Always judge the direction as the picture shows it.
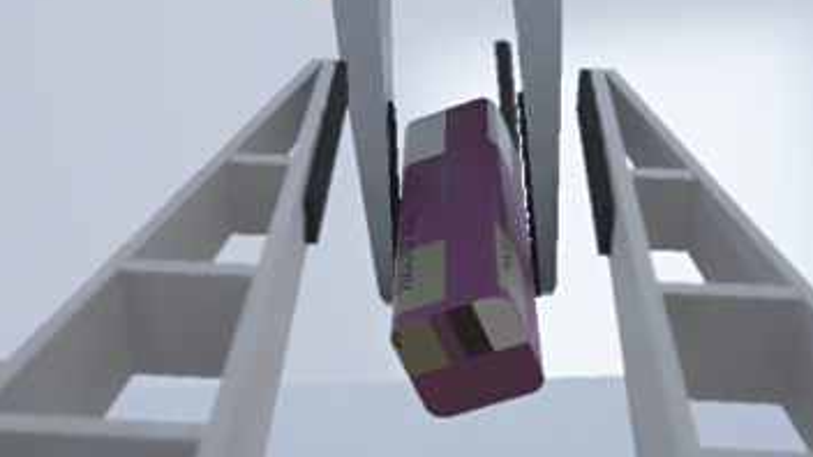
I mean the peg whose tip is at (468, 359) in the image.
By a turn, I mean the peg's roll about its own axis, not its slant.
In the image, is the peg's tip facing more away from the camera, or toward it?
toward
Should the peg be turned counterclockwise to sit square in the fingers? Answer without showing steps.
no
